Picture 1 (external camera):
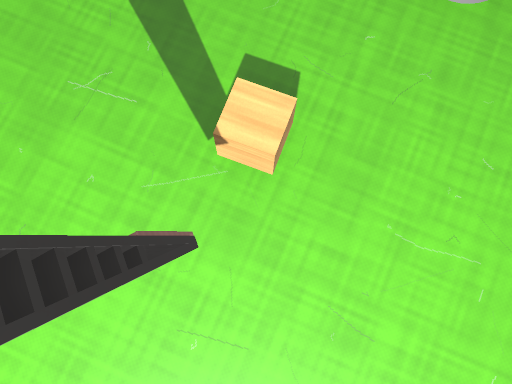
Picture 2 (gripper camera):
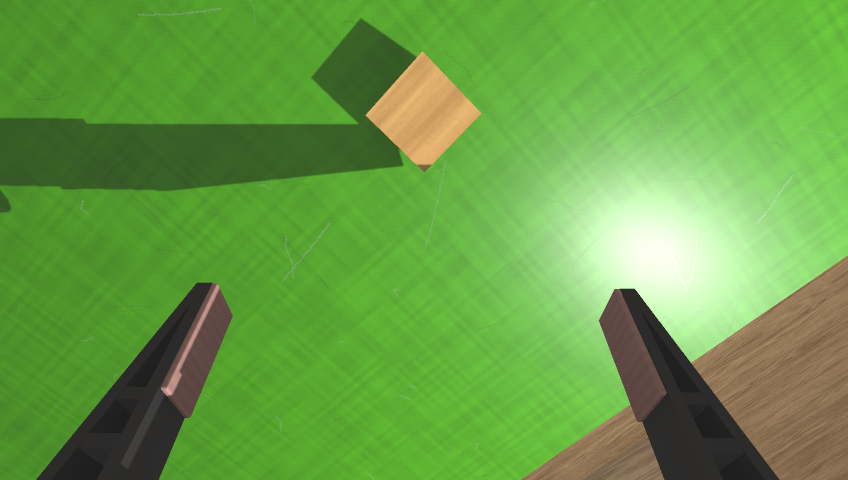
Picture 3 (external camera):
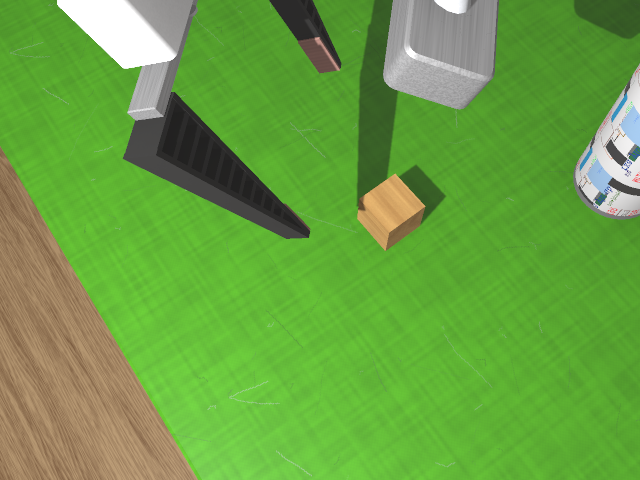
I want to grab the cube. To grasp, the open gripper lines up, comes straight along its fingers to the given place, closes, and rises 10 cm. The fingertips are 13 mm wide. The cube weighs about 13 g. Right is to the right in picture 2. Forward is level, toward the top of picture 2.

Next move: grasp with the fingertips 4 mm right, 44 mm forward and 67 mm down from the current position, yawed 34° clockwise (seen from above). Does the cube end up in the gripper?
Yes
